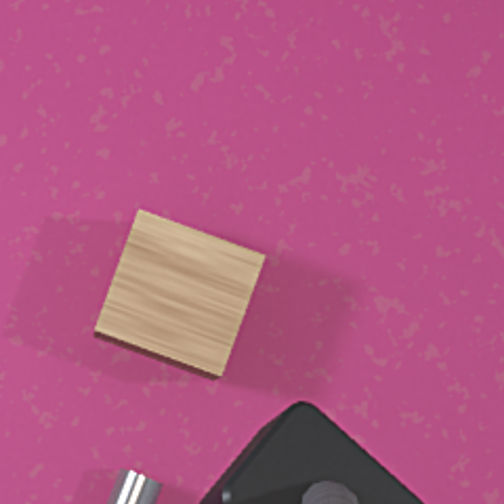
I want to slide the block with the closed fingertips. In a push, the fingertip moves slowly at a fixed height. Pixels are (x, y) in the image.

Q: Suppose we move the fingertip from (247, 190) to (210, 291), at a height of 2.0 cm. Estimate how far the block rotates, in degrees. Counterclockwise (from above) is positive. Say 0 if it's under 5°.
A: -26
